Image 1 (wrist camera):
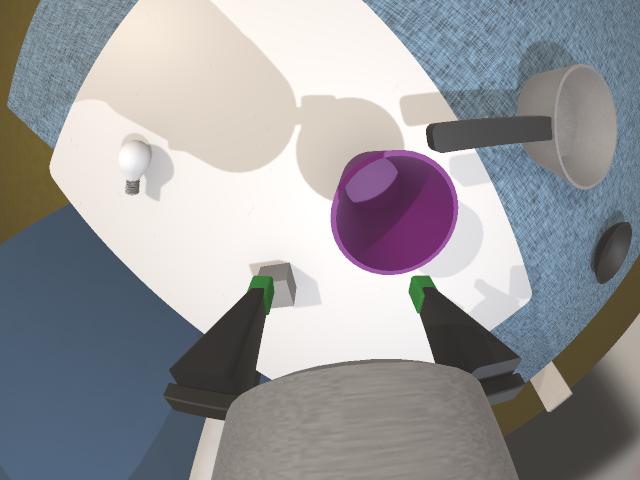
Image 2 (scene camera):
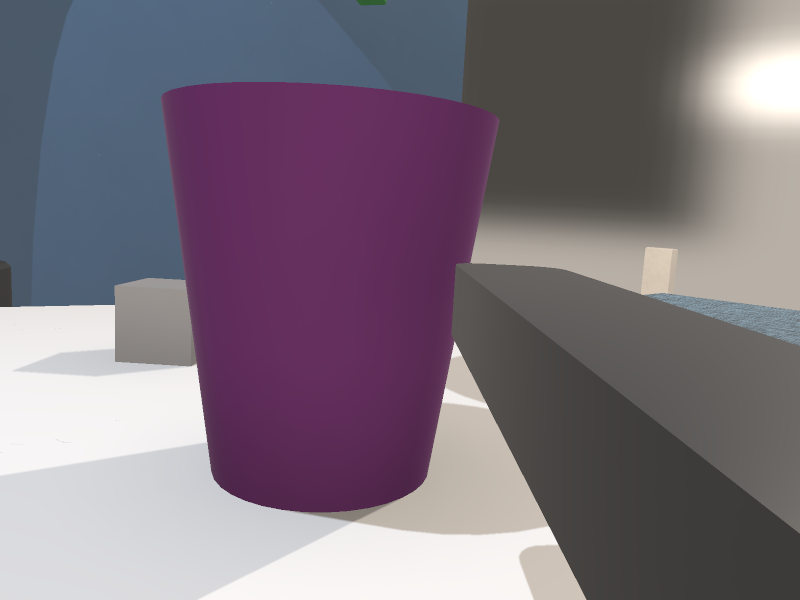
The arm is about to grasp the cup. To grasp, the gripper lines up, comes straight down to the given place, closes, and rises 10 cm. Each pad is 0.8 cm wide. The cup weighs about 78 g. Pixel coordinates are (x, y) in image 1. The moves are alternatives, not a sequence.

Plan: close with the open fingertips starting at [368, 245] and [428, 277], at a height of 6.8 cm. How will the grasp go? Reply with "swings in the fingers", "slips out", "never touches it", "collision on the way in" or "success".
collision on the way in

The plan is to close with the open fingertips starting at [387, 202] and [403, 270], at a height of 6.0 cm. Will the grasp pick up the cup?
Yes.
